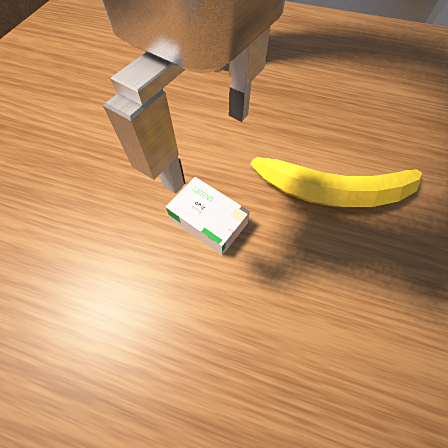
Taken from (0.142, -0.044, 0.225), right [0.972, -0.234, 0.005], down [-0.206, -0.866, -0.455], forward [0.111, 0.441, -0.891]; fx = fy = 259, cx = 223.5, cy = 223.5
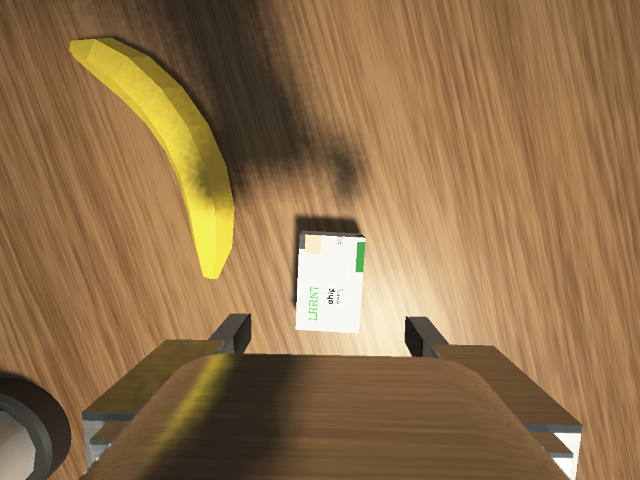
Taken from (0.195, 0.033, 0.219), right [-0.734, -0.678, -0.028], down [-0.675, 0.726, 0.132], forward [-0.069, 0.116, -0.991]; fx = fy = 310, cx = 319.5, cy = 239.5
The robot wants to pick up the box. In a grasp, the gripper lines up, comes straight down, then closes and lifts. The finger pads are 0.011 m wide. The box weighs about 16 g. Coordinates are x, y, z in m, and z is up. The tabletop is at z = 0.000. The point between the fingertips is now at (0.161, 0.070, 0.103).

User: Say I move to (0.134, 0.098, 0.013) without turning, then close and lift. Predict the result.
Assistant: It's held firmly, and lifts cleanly.
